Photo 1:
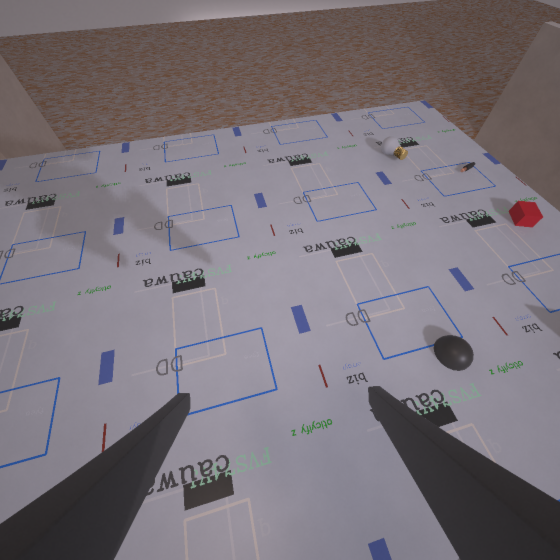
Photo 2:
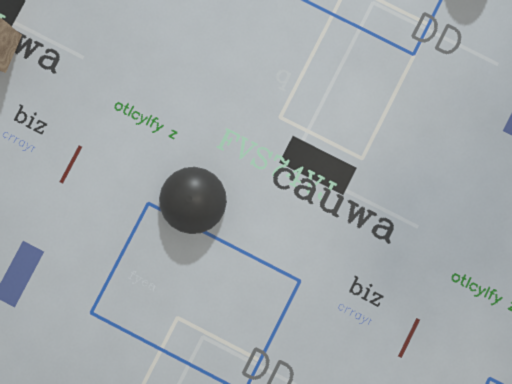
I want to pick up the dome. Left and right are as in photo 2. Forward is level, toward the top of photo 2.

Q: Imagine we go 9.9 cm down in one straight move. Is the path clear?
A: Yes
